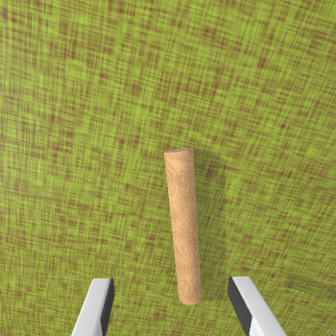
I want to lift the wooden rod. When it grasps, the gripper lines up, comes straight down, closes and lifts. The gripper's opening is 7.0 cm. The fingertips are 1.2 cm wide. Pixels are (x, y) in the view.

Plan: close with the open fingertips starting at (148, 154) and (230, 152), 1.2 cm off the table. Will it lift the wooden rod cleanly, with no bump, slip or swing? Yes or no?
Yes
